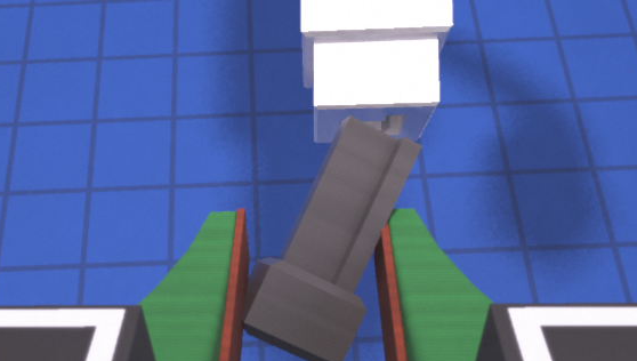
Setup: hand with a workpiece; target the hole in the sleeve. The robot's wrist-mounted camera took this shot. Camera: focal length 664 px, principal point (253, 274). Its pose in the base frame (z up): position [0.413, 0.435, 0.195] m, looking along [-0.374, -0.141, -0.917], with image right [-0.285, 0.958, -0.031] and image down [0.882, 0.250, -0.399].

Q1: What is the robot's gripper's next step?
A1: Swing the workpiece's back end 26° right, pivoting on its tip. Turn it 14° counterclockwise, as seen from its back end. Move the workpiece 0.8 mm left and 15.2 mm away from the camera. Then slide it straight in.

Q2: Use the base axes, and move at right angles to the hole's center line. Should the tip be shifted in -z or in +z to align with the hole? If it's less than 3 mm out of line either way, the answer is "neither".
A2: -z

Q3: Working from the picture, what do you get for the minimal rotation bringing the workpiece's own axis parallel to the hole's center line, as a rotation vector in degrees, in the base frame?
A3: [9, -2, 24]

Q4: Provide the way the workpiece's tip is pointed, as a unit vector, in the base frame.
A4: [-0.92, 0.18, 0.35]

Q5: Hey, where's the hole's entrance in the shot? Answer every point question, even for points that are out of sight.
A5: (370, 126)

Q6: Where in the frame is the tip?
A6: (377, 134)

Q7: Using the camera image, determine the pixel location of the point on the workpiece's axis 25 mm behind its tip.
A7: (281, 340)

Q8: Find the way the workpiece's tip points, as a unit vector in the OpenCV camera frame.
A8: [0.42, -0.91, 0.00]

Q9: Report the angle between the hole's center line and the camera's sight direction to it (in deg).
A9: 72°

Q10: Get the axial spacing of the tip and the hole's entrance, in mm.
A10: 5.8 mm

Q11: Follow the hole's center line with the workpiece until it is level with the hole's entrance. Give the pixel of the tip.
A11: (376, 83)

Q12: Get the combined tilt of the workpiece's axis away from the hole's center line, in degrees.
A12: 26°
